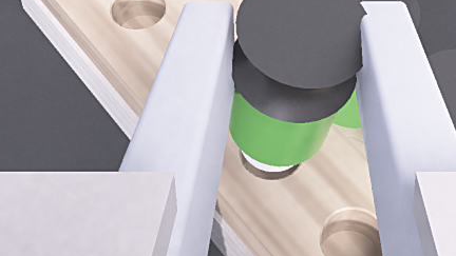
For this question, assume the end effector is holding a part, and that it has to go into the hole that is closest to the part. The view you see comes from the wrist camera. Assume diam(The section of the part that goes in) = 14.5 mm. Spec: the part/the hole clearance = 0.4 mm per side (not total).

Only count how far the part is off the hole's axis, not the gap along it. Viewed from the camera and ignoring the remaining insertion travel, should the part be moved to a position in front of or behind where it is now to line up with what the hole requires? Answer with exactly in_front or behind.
behind

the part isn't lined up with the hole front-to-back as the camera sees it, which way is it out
forward, toward the camera

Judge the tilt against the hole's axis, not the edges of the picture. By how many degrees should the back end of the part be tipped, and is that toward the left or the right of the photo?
6°, toward the left.

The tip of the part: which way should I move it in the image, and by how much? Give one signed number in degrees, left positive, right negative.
-6°

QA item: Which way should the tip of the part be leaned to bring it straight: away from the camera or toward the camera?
The tip should be leaned 4° toward the camera.

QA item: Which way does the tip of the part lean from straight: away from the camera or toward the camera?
The tip leans 4° away from the camera.
